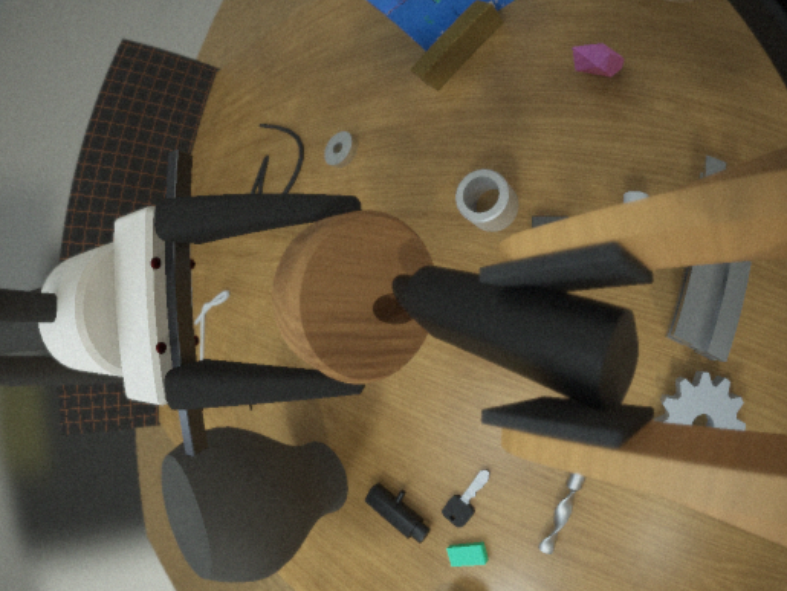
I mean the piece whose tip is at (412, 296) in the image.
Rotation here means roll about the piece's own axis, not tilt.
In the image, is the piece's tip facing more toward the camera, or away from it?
away
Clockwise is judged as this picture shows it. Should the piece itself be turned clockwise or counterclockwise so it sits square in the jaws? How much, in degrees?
counterclockwise, 31°
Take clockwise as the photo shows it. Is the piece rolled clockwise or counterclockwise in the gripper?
clockwise
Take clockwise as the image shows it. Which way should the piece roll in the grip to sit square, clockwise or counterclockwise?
counterclockwise
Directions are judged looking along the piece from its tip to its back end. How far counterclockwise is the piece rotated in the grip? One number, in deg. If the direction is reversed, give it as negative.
31
